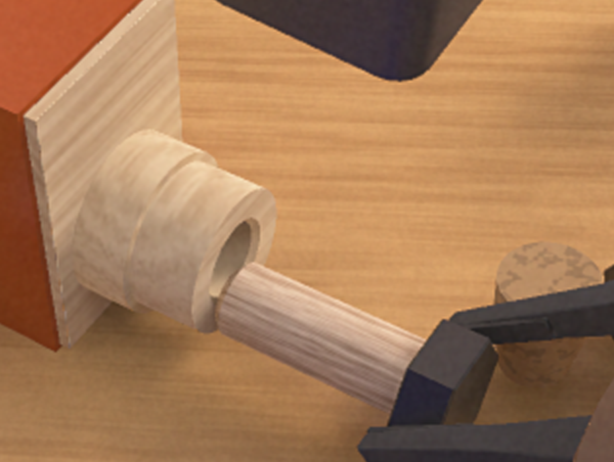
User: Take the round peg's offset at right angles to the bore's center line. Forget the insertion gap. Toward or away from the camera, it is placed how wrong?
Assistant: Too far away from the camera
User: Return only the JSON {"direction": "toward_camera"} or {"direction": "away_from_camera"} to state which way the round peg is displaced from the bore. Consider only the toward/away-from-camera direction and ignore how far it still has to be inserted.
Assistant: {"direction": "away_from_camera"}
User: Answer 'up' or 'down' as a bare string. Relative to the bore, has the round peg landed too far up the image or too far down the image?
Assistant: down
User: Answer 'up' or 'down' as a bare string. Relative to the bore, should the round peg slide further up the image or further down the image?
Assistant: up
